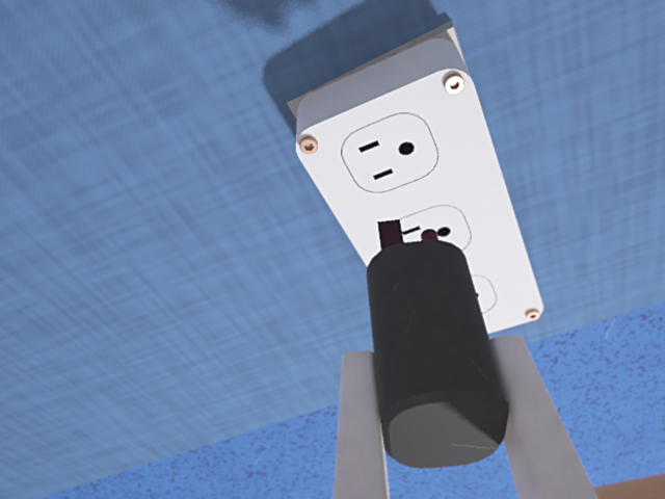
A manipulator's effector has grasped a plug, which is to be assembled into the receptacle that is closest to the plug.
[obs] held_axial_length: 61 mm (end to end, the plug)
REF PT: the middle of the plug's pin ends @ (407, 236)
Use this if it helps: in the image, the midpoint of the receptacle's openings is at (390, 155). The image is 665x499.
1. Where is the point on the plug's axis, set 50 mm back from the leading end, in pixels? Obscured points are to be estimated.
(436, 390)
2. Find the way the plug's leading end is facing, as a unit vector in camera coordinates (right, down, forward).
[-0.04, -0.70, 0.72]
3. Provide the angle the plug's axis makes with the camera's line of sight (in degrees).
43 deg
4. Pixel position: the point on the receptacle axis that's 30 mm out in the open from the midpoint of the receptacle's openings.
(400, 212)
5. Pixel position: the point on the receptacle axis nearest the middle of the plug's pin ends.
(404, 236)
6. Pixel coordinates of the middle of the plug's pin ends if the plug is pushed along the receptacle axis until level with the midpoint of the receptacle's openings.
(392, 154)
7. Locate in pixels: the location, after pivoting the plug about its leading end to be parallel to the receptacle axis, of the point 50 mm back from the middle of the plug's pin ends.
(436, 390)
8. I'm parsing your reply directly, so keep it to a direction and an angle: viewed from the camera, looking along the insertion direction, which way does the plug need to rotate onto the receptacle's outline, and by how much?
counterclockwise 18°
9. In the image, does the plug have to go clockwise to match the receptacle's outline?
No.
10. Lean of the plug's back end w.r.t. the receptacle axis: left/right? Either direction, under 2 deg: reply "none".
none
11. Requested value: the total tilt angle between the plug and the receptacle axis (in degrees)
0 deg
